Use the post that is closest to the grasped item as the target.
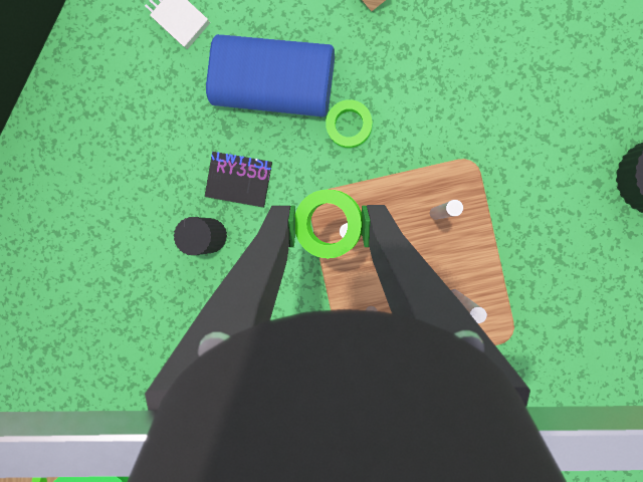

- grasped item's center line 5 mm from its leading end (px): (327, 224)
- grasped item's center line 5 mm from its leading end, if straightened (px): (329, 222)
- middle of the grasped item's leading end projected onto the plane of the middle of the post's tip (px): (334, 223)
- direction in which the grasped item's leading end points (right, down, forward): [0.22, -0.09, 0.97]
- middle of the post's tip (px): (347, 231)
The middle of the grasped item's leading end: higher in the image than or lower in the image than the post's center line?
higher
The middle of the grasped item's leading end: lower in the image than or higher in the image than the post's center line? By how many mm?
higher, 2.9 mm
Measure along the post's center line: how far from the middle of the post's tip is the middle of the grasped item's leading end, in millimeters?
Hard to tell from nearly end-on: roughly 8 to 27 mm. A look from the side would help.
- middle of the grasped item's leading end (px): (330, 223)
